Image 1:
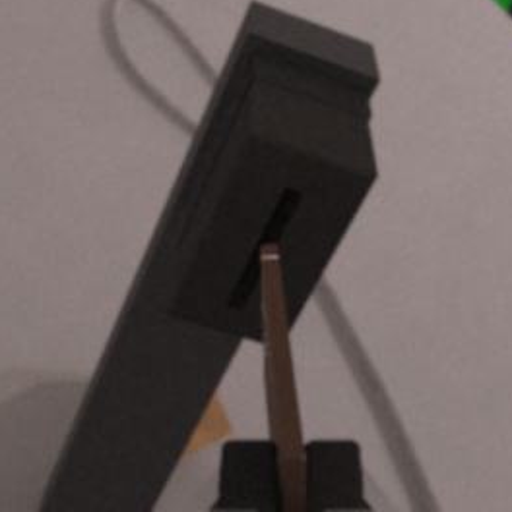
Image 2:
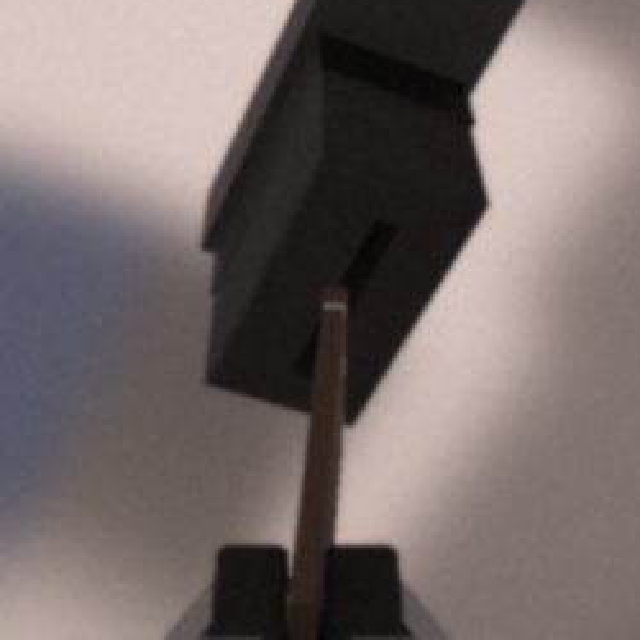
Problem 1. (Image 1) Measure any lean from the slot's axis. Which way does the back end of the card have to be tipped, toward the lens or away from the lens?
Away from the lens
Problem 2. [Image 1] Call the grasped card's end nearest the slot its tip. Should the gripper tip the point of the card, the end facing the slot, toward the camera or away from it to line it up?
Toward the camera
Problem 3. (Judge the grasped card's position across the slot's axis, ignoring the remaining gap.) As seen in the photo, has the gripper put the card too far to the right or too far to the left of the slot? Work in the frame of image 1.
It has put it too far to the right.
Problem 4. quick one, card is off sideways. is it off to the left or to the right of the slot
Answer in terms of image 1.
to the right
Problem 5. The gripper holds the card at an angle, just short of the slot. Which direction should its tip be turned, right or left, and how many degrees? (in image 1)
Right, 5.6 degrees
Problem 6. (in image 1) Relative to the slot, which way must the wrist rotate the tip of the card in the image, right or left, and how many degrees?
Right, 5.6 degrees
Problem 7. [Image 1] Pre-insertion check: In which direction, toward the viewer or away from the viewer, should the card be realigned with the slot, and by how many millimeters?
Toward the viewer, 1.0 mm
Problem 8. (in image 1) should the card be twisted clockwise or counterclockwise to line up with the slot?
clockwise
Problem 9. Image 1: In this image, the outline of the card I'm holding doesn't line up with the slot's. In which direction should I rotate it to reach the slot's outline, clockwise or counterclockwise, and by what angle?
Clockwise, 22.3°.
